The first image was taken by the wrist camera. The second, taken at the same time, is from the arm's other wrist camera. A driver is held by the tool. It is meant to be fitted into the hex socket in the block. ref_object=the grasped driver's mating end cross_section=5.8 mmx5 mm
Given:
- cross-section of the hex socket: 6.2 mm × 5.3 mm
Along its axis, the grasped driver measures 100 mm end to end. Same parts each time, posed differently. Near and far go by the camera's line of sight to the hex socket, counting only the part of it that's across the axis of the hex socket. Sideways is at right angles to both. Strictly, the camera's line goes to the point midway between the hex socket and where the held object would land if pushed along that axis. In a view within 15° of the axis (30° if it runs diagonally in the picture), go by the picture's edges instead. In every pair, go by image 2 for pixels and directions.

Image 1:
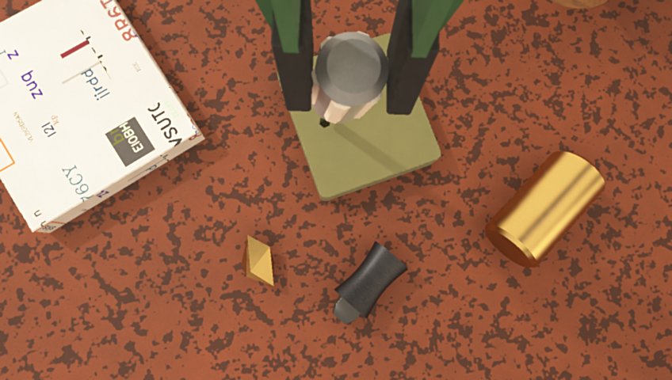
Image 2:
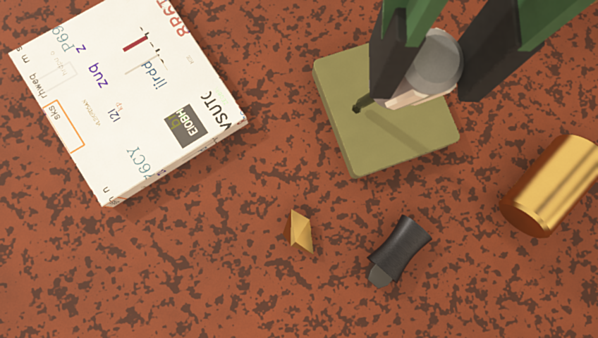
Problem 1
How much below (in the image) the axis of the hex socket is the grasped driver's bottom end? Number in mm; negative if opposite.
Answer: -1.0
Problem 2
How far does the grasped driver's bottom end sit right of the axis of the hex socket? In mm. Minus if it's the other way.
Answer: 0.8
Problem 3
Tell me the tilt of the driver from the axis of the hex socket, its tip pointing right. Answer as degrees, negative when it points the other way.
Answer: -3

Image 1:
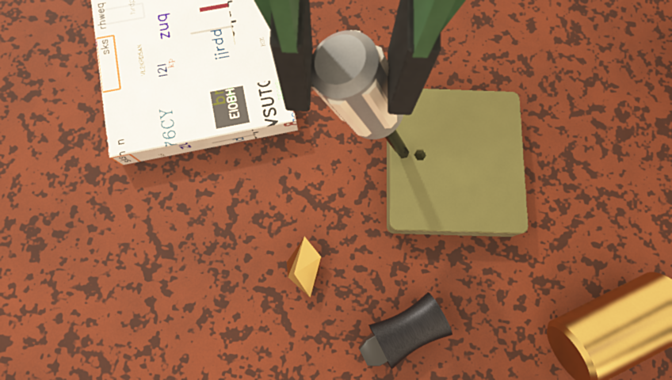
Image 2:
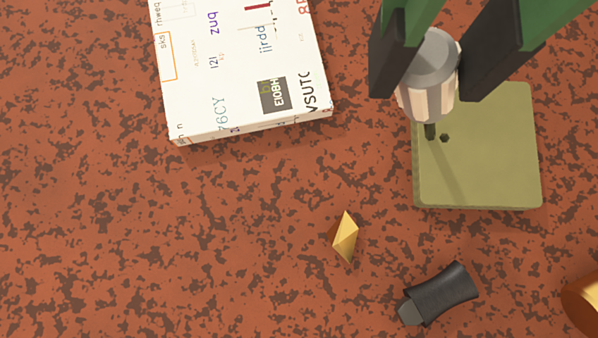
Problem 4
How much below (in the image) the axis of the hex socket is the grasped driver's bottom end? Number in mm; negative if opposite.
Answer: -0.4
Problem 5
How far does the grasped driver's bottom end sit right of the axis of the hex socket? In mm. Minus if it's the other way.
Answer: -8.4
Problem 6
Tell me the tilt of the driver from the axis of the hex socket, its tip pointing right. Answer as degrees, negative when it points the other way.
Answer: 20

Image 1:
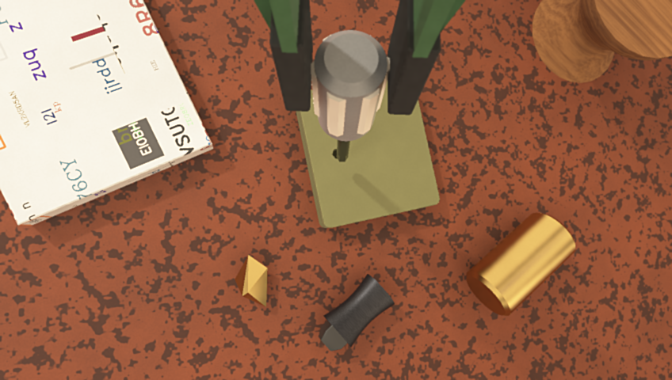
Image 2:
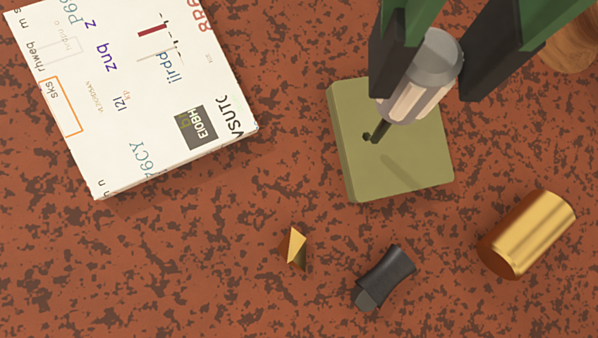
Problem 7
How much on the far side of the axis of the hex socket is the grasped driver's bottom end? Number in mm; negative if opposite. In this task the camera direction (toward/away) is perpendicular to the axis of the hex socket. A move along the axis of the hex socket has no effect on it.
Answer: -2.1
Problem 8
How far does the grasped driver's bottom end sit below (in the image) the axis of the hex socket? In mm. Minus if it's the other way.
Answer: 3.5
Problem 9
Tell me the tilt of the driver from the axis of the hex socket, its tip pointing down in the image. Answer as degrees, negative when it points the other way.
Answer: 12
